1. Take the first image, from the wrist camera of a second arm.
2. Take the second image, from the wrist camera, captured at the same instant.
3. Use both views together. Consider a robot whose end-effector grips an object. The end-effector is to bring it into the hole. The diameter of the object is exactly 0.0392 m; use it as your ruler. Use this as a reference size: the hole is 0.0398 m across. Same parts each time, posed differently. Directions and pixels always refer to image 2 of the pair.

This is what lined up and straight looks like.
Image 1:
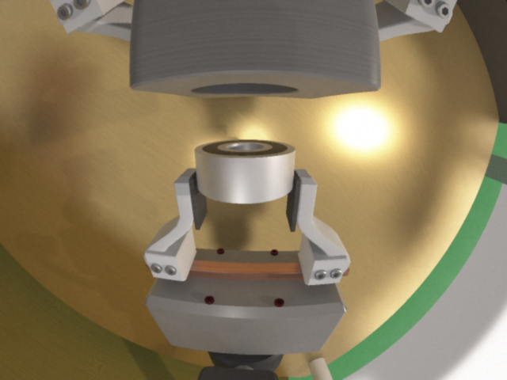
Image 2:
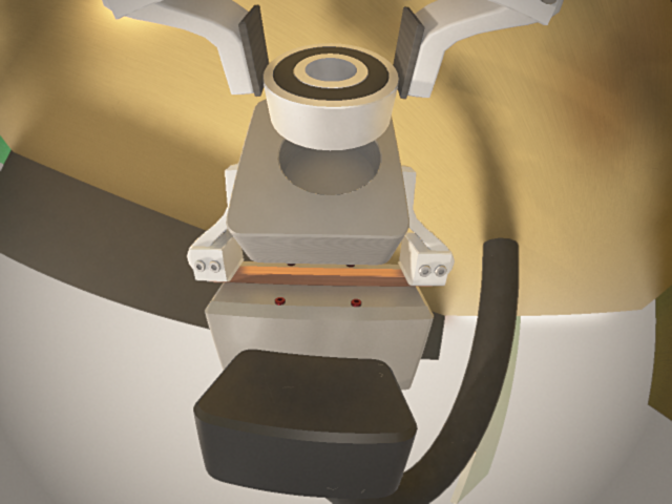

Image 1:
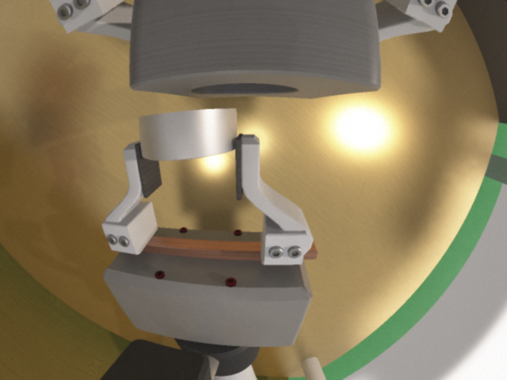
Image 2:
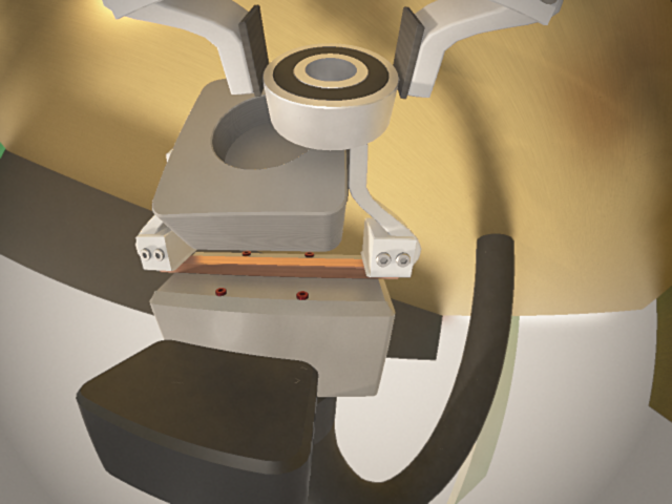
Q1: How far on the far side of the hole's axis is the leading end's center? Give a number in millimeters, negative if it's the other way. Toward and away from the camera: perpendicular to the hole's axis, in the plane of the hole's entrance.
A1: -3.3
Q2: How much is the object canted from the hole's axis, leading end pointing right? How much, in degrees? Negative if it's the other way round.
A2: 0
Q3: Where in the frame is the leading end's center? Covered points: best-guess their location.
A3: (330, 108)
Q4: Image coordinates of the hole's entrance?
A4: (265, 125)
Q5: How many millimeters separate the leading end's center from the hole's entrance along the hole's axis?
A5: 7.1 mm

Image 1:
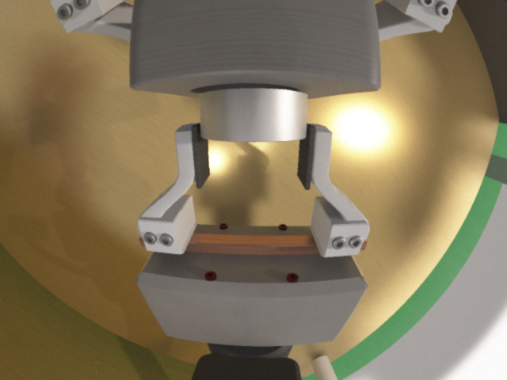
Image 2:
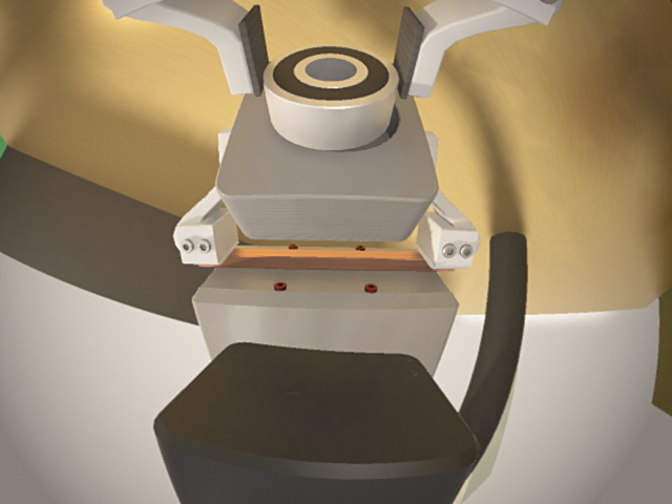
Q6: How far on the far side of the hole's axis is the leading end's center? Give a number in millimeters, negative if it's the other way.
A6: -1.9
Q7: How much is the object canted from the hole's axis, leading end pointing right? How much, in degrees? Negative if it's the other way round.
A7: 0
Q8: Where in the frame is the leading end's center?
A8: (330, 108)
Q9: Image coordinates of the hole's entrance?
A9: (340, 108)
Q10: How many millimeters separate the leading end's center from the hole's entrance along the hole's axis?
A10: 1.6 mm

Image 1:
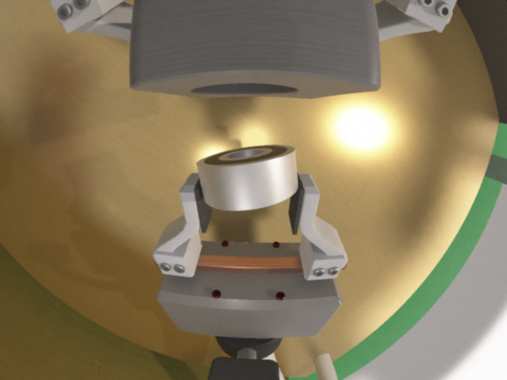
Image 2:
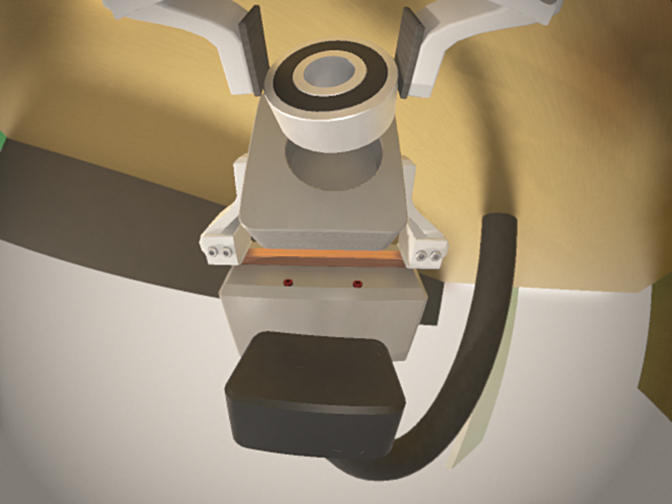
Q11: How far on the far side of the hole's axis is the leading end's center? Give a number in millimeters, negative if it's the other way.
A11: +0.2
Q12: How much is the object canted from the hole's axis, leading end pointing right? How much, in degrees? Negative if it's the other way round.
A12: +8
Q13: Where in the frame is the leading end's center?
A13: (335, 104)
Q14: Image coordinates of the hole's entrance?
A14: (334, 147)
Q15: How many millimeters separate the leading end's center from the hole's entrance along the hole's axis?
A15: 25.0 mm
